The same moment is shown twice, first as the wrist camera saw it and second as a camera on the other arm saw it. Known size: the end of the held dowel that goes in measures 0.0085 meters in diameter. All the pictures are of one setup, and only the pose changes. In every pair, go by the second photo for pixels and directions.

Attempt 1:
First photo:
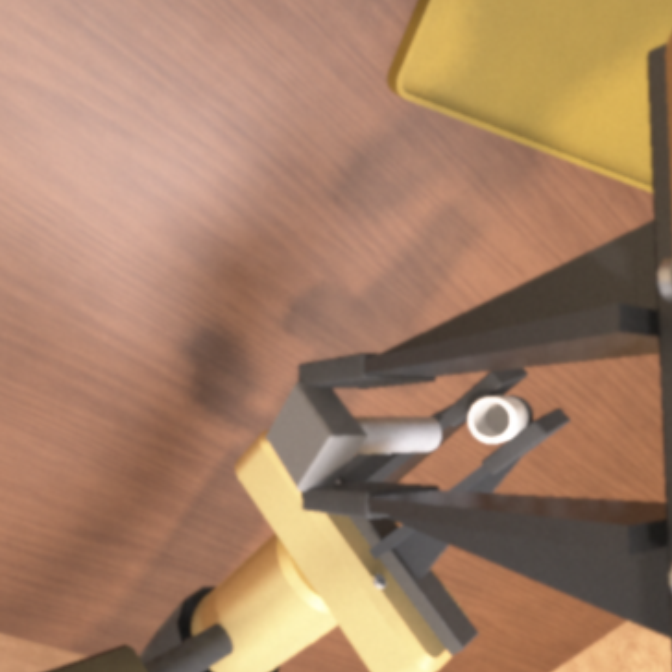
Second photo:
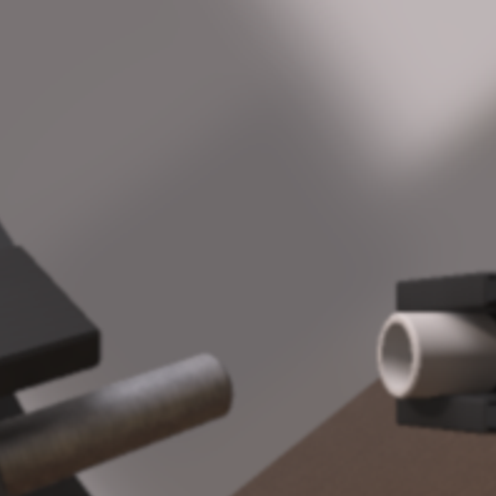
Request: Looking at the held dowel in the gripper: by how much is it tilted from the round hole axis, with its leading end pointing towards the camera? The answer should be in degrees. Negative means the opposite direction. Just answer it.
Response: -14
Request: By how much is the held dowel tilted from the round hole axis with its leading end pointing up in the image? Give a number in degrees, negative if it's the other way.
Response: 15
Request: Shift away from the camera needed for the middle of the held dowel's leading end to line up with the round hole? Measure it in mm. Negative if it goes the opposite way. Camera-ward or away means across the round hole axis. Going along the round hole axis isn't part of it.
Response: 6.3
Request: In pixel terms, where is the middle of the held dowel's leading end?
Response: (218, 383)
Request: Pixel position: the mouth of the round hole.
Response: (396, 355)
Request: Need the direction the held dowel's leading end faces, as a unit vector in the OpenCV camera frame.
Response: [0.78, -0.28, 0.56]

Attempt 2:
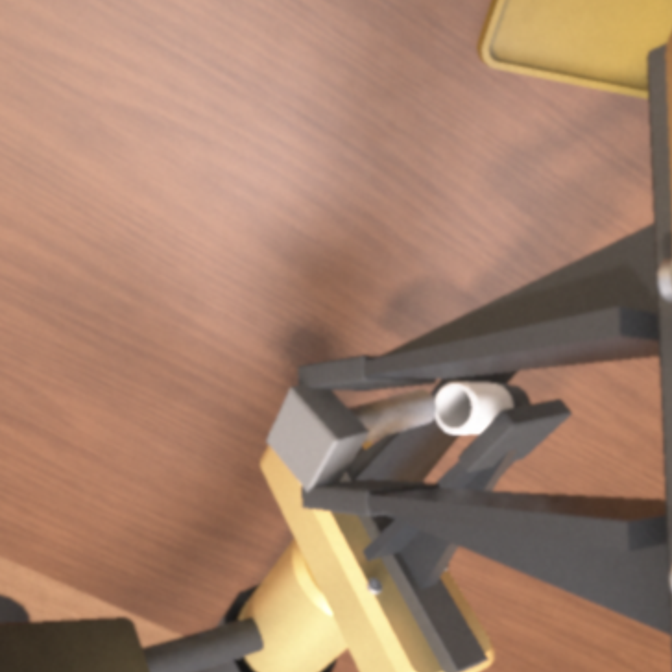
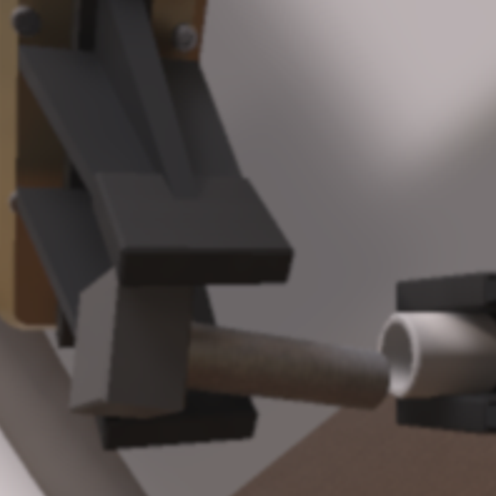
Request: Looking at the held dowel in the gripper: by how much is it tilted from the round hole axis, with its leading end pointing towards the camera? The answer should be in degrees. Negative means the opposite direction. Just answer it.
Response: -6
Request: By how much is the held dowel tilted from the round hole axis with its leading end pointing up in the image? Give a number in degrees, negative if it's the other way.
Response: -9
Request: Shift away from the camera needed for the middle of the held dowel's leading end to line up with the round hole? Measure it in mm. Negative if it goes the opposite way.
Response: 3.3
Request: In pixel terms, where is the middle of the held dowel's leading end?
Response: (377, 381)
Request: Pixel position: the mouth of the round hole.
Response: (396, 355)
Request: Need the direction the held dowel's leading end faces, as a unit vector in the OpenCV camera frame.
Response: [0.89, 0.13, 0.44]

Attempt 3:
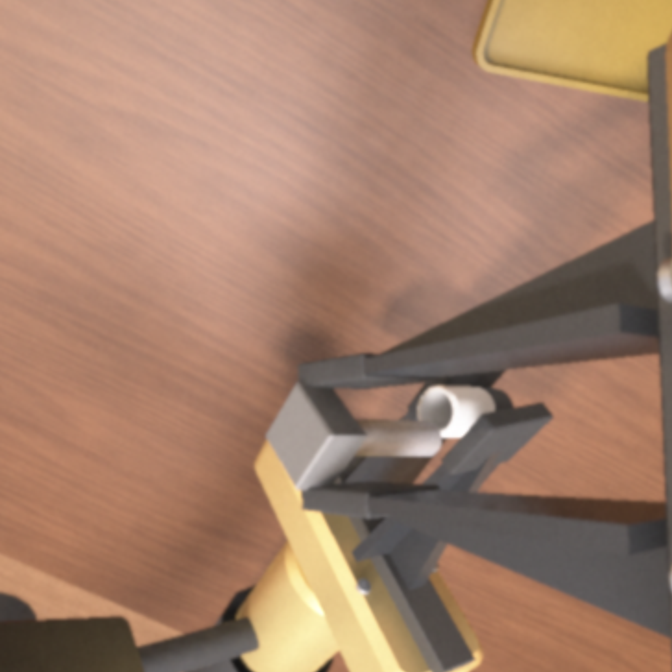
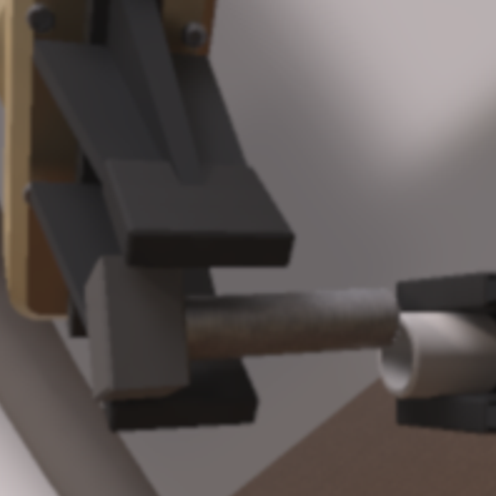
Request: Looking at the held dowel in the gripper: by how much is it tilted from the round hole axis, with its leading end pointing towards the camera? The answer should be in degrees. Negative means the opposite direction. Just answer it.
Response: 1
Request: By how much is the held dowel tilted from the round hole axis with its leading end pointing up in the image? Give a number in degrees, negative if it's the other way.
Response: 2
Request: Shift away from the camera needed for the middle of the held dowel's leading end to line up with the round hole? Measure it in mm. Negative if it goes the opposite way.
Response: 3.8
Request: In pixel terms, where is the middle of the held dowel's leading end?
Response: (390, 318)
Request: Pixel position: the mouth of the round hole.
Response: (396, 355)
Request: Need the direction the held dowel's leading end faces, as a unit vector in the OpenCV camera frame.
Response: [0.94, -0.06, 0.34]

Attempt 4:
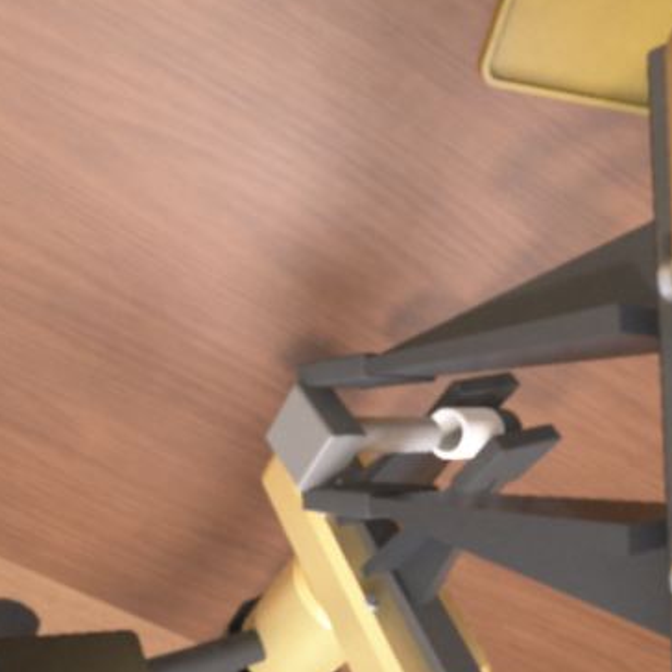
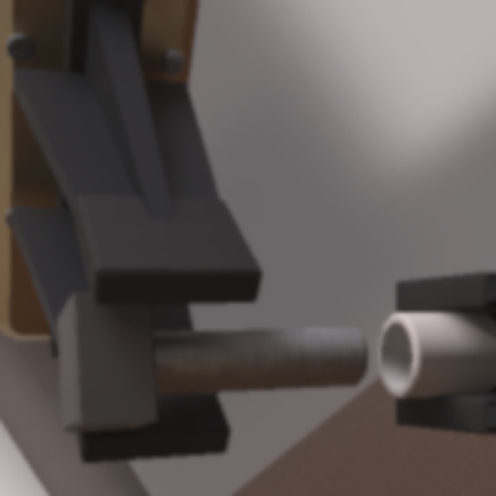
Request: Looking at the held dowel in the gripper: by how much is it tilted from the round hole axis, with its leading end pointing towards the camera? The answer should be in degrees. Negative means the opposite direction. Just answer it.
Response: 0
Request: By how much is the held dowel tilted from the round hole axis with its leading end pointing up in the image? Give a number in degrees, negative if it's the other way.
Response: 0
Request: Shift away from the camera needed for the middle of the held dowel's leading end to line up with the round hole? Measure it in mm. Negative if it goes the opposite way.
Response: 0.0
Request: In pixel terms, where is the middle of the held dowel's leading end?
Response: (358, 357)
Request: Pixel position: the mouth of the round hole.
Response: (396, 355)
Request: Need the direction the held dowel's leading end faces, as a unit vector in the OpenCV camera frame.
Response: [0.93, -0.03, 0.35]

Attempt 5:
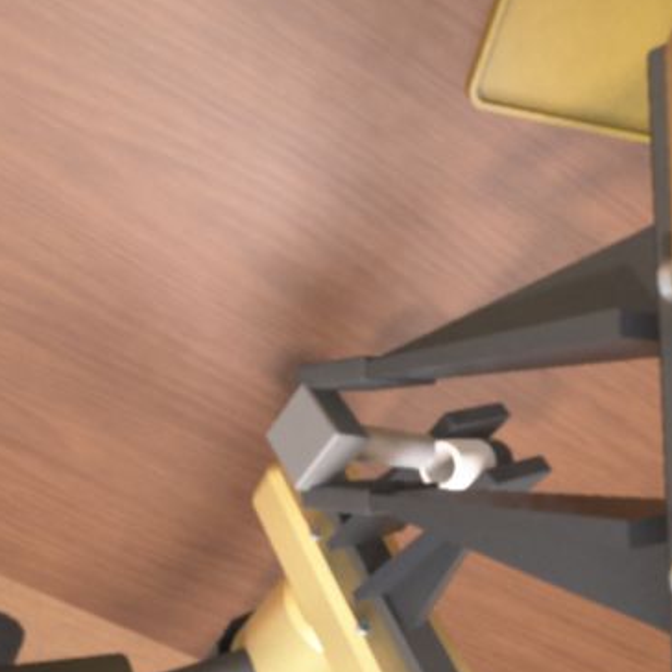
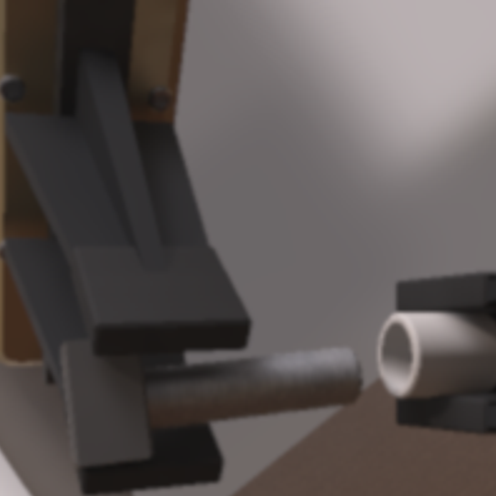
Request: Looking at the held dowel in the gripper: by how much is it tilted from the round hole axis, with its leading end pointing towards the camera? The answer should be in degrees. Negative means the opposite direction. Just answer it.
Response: 5
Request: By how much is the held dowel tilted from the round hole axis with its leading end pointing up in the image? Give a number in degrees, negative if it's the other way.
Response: 4
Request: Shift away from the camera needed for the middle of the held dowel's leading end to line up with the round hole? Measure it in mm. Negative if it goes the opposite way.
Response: -2.5
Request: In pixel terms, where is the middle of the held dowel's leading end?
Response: (354, 375)
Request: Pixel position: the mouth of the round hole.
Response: (396, 355)
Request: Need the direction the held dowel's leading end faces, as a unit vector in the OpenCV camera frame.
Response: [0.96, -0.10, 0.26]

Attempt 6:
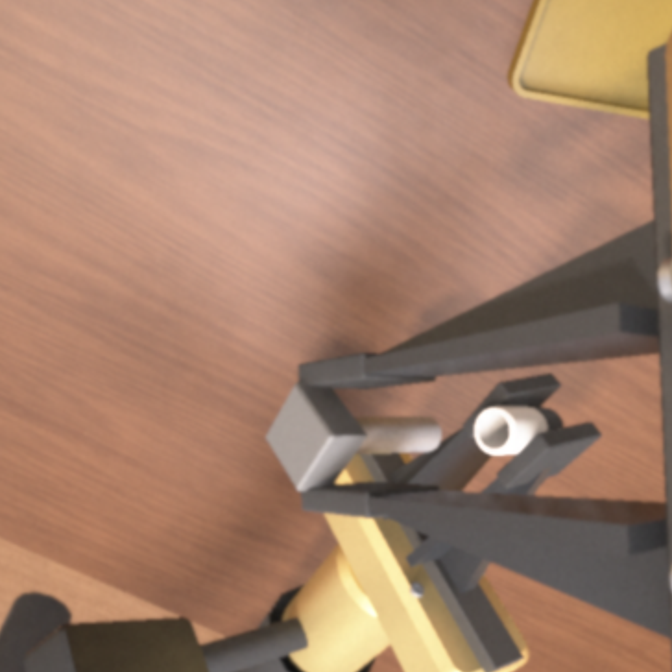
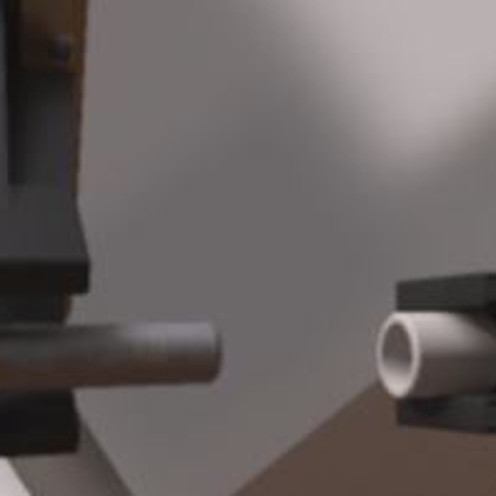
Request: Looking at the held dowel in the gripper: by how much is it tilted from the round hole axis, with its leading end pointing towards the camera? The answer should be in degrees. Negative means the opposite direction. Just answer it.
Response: 1
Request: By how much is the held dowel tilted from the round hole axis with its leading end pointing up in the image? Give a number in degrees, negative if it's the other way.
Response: 0
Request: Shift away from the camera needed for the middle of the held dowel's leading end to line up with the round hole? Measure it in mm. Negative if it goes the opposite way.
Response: -1.4
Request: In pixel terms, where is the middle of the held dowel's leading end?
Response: (215, 353)
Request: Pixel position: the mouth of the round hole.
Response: (396, 355)
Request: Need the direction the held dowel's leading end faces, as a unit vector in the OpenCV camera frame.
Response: [0.94, -0.02, 0.34]
